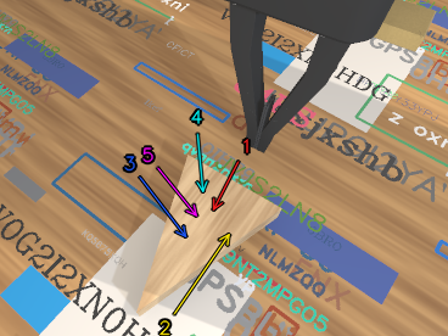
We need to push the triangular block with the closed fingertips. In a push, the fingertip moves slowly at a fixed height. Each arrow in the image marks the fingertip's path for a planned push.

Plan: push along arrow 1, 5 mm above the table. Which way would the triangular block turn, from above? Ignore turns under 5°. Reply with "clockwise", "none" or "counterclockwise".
none
